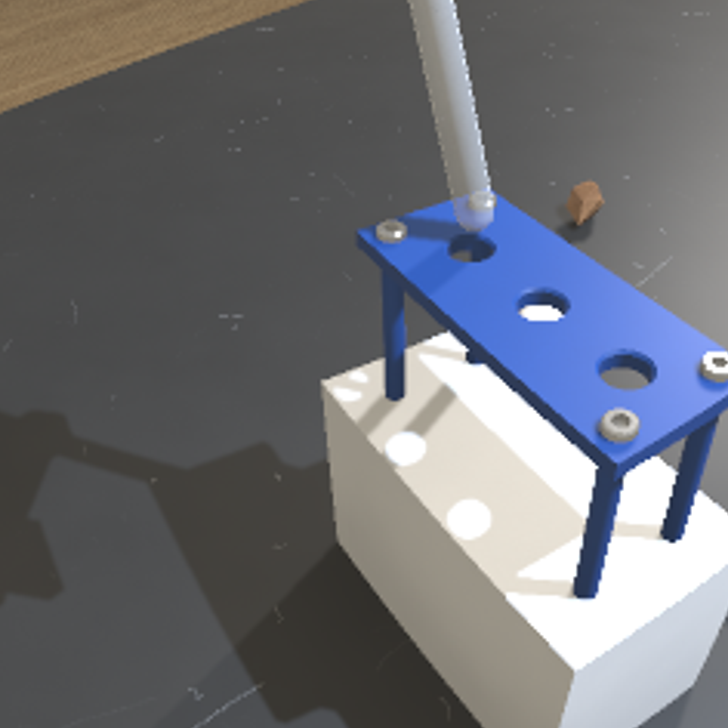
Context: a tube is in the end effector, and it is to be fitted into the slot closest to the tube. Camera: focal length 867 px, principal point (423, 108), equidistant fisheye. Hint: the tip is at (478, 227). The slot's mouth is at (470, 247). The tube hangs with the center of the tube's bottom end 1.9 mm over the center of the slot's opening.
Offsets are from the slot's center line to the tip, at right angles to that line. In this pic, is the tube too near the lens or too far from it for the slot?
Too far
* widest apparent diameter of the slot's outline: 46 px
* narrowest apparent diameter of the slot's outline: 25 px
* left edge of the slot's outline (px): (446, 247)
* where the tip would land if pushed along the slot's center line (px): (477, 235)
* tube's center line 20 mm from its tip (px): (460, 142)
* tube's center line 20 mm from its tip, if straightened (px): (480, 141)
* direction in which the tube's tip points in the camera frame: [0.20, 0.90, 0.39]
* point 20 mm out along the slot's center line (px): (472, 161)
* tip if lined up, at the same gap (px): (470, 240)
